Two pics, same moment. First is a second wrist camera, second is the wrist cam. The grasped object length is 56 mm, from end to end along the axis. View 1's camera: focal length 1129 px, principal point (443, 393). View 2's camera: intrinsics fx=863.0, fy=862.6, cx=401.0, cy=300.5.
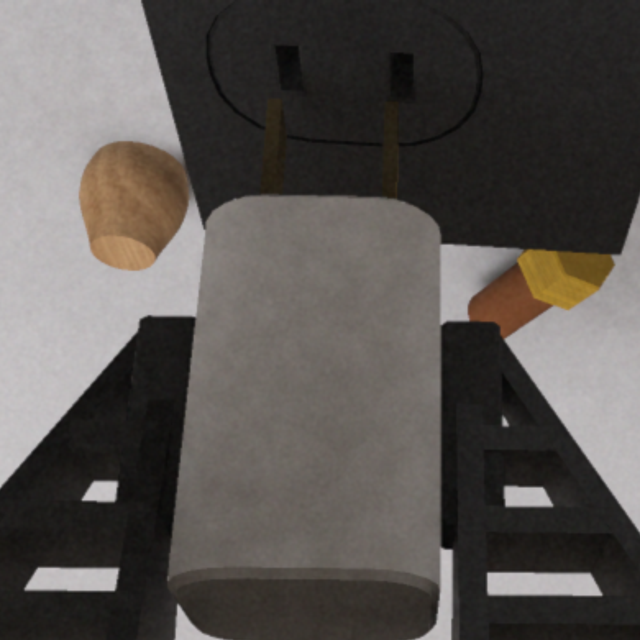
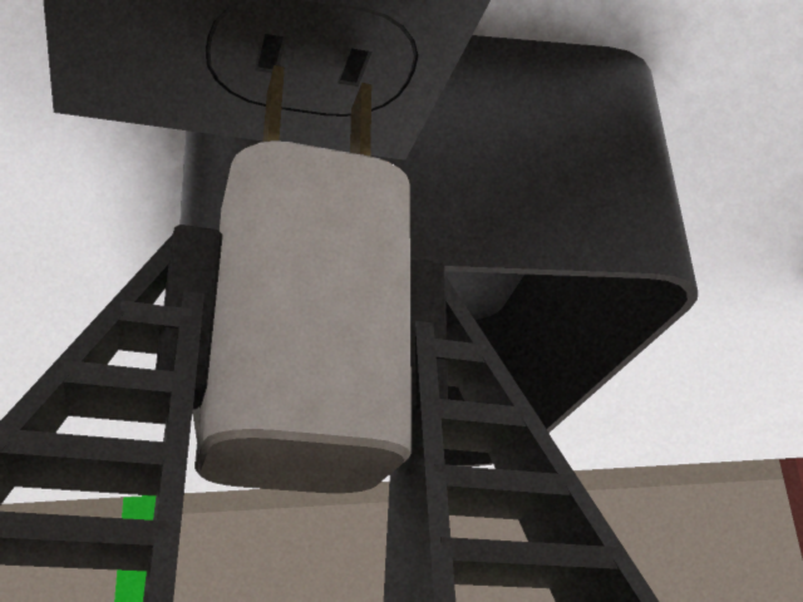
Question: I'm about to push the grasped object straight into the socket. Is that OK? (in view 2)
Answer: No. Swing the grasped object's tail end 3 degrees right, pivoting on its tip. Move the grasped object 0.09 cm left and 0.07 cm to the far side. Then guide it straight in.
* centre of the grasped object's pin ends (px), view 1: (334, 116)
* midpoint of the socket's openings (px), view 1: (345, 74)
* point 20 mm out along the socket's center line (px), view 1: (328, 222)
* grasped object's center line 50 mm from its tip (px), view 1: (312, 545)
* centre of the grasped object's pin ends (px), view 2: (319, 86)
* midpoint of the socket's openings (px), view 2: (312, 61)
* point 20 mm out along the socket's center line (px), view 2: (313, 174)
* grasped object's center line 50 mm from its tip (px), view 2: (301, 415)
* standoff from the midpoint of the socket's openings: 0.53 cm
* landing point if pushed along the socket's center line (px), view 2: (318, 58)
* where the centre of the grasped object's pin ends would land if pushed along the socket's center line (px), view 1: (339, 79)

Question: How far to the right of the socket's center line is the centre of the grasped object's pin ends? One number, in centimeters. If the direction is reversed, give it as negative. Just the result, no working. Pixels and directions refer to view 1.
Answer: -0.06

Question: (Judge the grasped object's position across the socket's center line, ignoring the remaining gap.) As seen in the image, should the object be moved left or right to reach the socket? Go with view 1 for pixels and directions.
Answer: Right

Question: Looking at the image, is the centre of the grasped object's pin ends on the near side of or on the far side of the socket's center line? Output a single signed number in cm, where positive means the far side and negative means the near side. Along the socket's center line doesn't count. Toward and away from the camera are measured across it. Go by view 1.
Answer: +0.09

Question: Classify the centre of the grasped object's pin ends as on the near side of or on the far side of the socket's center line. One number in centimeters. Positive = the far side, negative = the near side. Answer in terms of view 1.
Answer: +0.09
